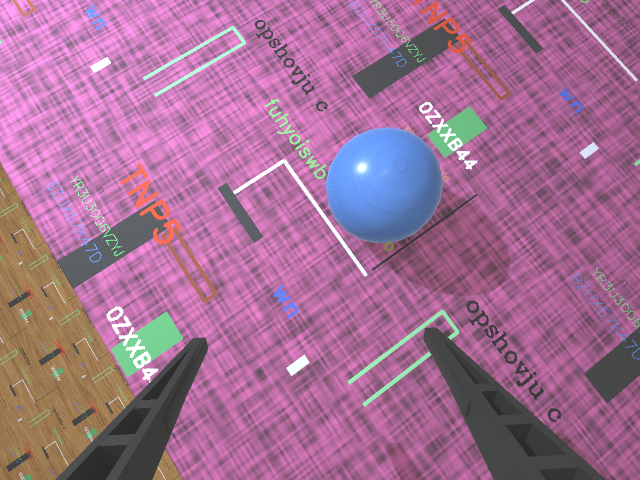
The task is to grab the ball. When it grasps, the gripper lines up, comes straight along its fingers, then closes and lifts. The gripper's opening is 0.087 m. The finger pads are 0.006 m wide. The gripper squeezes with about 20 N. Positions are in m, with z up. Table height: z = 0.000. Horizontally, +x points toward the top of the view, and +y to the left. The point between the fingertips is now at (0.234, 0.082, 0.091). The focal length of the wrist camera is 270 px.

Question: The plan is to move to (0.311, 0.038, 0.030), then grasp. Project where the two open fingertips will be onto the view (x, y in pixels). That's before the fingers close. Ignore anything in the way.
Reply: (317, 200) and (446, 196)

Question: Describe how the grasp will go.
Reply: It's held firmly, and lifts cleanly.
